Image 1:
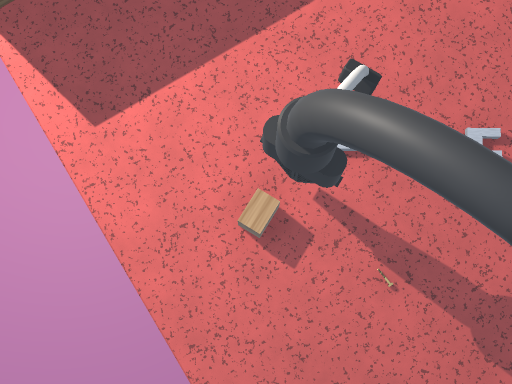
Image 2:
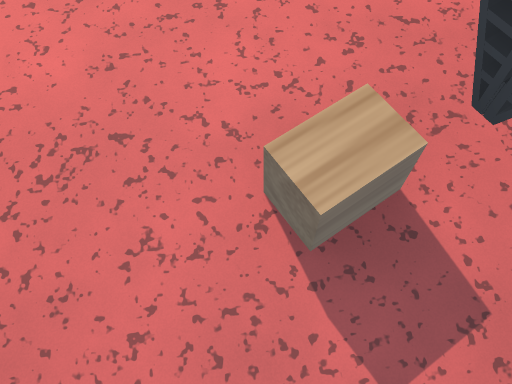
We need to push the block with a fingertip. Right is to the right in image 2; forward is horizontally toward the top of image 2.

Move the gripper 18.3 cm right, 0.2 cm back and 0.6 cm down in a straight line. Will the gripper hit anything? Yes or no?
No
